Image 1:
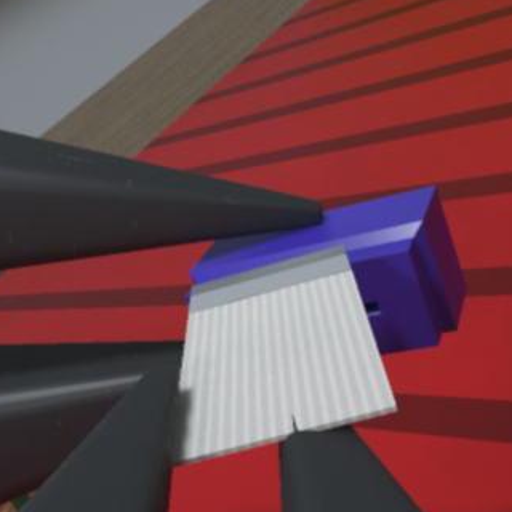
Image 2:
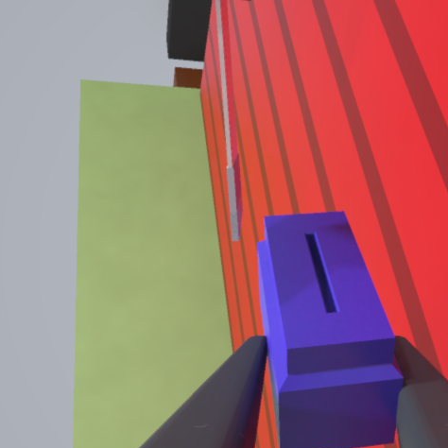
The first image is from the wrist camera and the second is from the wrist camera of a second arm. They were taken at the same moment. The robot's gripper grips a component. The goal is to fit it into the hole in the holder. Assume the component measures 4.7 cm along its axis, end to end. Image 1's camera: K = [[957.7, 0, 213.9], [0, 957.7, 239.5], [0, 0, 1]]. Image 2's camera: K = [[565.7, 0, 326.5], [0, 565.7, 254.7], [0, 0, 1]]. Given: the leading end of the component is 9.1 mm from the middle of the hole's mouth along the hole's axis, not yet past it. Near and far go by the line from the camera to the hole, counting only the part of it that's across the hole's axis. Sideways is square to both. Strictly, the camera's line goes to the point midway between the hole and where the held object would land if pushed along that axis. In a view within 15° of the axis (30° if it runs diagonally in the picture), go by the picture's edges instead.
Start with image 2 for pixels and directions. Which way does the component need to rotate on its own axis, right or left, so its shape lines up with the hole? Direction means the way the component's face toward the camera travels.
right

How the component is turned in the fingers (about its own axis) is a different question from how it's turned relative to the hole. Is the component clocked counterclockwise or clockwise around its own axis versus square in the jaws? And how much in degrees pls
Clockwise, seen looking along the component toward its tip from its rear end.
counterclockwise, 18°

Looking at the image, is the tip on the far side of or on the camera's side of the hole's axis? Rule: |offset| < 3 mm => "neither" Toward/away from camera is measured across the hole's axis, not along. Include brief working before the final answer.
Image 2: tip at [238, 224], hole at [320, 268]
Image 1: tip at [267, 268], hole at [307, 320]
Let g be the gap along the axis, d the offset away from image 2's camera, and s the offset to the right in image 2
s ≈ -13.1 mm
In image 2 it looks 6.6 mm out along the axis: 0.81 g + 0.58 d + 0.05 s = 6.6
In image 1 it looks -3.9 mm out along the axis: 0.53 g - 0.52 d + 0.67 s = -3.9
Solving: g = 9.1 mm, d = -0.1 mm
Answer: neither

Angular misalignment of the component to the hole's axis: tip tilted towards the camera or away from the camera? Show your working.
If it were straight, the component would be seen about 59° from end-on
It's seen about 78° from end-on
Its rear end leans 78 - 59 = 19° away from the camera, so its tip points towards the camera
Answer: towards

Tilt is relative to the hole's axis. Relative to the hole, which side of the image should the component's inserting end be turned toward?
Left

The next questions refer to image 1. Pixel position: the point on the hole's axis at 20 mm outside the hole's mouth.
[270, 389]

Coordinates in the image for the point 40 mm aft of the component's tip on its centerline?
[278, 401]

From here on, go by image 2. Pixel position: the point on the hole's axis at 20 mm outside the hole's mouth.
[323, 158]

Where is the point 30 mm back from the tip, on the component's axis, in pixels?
[223, 17]

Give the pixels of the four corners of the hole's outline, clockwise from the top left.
[305, 232], [314, 232], [337, 310], [327, 311]

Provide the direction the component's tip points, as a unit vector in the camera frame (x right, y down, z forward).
[0.03, 0.96, 0.27]

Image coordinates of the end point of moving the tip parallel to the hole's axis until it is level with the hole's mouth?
[241, 271]

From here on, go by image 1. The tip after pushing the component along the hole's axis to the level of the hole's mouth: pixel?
[284, 243]
